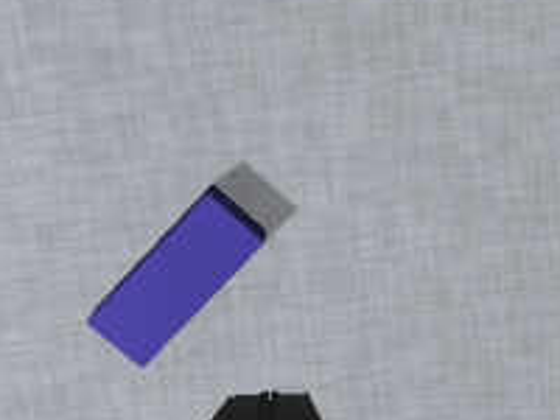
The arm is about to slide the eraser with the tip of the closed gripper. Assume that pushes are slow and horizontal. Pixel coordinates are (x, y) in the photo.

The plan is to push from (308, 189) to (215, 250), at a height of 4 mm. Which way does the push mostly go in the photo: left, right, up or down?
left

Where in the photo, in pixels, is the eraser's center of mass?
(177, 276)

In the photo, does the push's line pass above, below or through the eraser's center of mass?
Through it

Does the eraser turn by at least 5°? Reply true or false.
false
